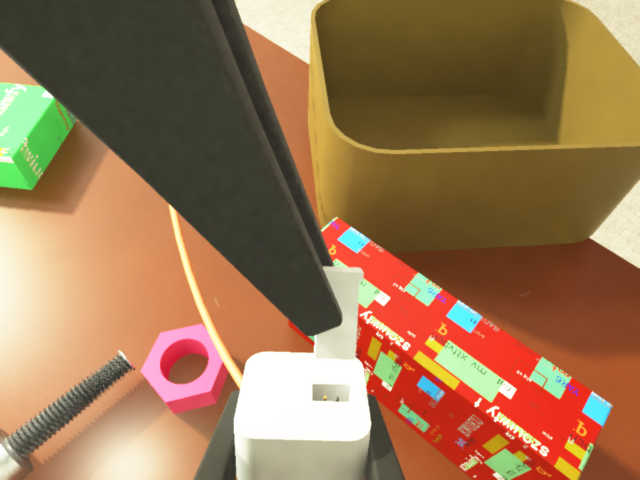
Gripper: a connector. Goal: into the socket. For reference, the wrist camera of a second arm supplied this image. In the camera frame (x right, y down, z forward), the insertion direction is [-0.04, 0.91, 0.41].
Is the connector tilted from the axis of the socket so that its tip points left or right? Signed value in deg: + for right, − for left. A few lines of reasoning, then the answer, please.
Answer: Tip at (334, 355)
20 mm back along its center line: (338, 269)
If it were straight, that would be at (339, 279)
The difference has a component of 1.5 px left
At about 4.6 px/mm, that's 1.5 / 4.6 = 0.3 mm
Its back end leans asin(0.3 / 20) = 1° that way, so its tip points right
=> 1
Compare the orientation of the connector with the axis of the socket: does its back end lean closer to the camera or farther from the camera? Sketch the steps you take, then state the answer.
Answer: If it were straight, the connector would be seen about 52° from end-on
It's seen about 70° from end-on
Its back end leans 70 - 52 = 18° farther from the camera, so its tip points closer to the camera
=> farther
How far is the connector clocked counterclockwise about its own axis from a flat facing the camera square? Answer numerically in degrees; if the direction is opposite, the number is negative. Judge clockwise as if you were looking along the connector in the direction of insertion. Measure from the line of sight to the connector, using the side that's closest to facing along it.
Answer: 5
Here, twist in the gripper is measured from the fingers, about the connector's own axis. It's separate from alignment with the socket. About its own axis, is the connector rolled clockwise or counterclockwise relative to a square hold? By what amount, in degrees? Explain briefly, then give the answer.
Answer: Across its tip, its midline runs from (314, 354) to (353, 356)
Square in the fingers, that would run from (314, 354) to (353, 356)
So it's rolled about 0°
=> 0°
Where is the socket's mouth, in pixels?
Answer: (331, 392)
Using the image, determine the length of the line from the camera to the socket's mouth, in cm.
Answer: 11.6 cm
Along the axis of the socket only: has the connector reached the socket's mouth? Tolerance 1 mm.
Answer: no
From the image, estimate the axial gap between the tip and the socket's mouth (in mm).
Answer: 11.0 mm
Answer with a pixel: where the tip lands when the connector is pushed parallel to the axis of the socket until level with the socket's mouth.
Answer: (331, 392)
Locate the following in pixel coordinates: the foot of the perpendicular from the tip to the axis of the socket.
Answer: (334, 355)
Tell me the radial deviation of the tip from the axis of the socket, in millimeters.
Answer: 0.0 mm
